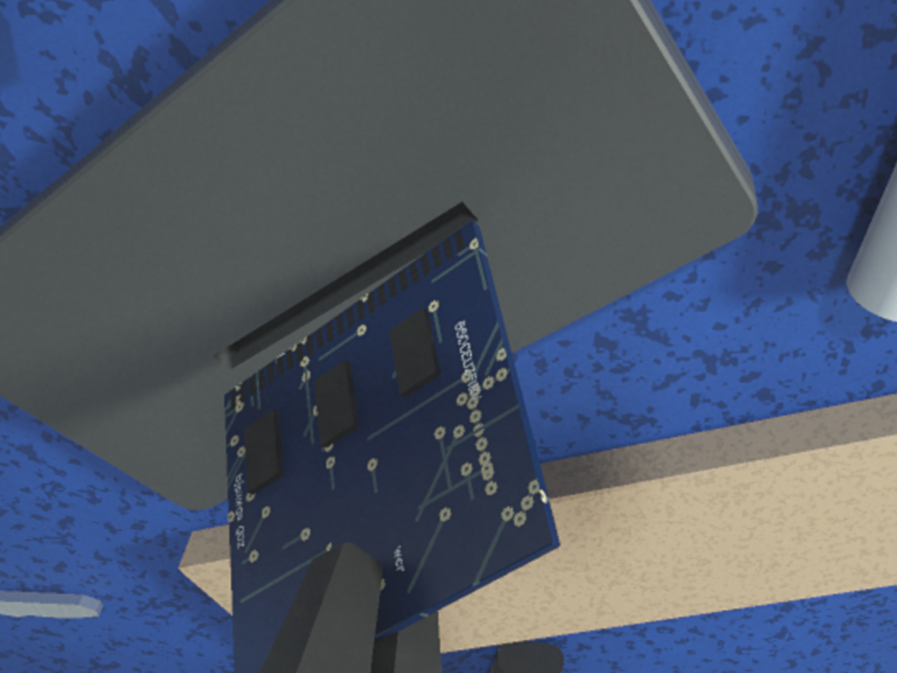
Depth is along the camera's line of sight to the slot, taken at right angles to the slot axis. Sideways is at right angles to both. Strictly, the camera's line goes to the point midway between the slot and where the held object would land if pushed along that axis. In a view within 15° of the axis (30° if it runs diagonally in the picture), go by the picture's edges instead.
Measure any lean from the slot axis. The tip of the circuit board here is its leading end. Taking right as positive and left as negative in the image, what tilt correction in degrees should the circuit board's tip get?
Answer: 17°

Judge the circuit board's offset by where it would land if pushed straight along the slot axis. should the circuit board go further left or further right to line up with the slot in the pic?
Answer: further left

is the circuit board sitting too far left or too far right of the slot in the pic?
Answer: too far right

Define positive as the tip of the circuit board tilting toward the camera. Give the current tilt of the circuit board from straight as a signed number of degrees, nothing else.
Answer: 2

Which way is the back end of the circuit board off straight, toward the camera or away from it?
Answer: Away from the camera, by 2°.
